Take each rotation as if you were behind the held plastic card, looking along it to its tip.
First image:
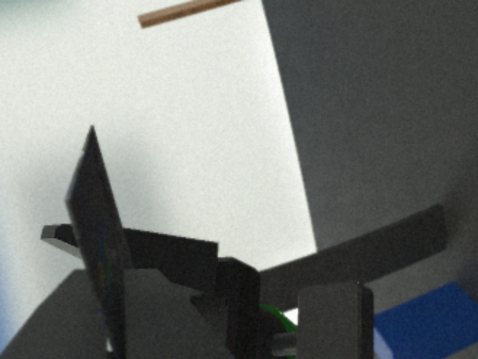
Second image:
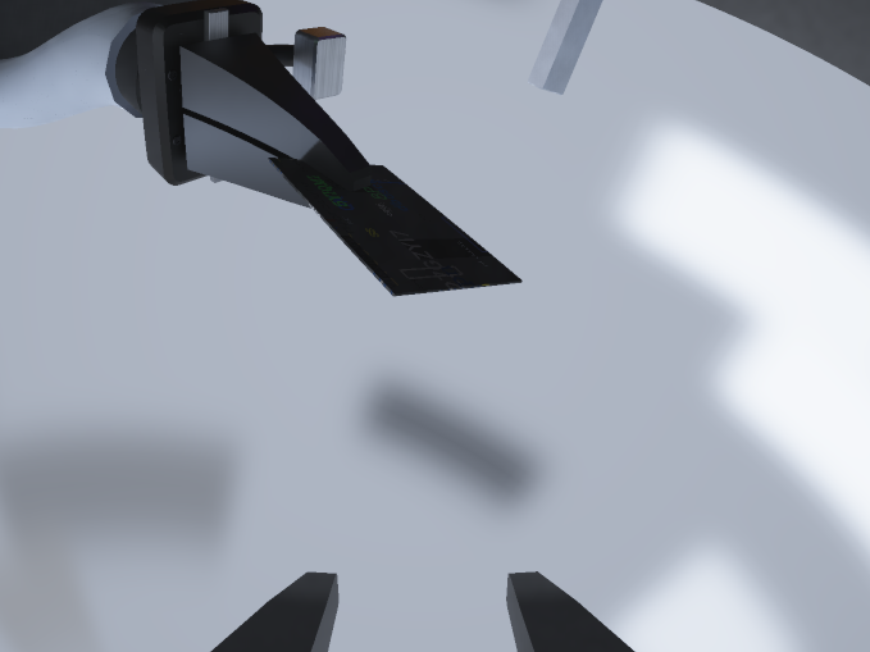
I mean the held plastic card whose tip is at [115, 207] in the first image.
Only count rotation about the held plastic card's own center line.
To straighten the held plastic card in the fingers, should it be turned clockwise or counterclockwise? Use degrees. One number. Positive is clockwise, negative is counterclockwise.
15
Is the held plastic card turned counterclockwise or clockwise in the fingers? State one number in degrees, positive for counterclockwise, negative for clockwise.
15
